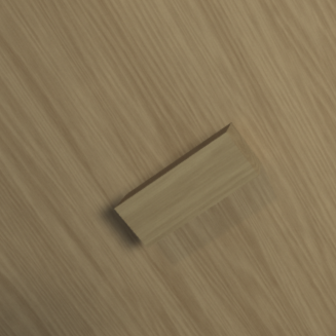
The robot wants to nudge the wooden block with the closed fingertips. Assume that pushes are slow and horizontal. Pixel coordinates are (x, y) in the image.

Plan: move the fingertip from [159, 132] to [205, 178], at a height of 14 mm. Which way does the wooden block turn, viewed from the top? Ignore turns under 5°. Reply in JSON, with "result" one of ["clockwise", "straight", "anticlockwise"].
{"result": "clockwise"}
